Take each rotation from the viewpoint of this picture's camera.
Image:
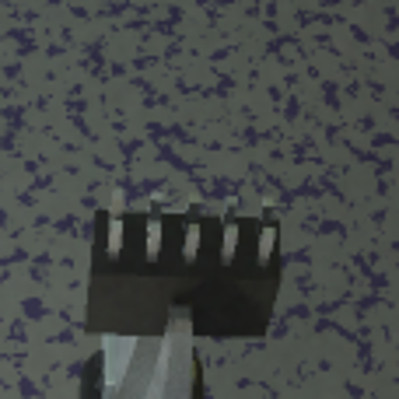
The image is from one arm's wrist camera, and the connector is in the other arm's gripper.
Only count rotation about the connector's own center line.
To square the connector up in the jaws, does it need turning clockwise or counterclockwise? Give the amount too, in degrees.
4° counterclockwise
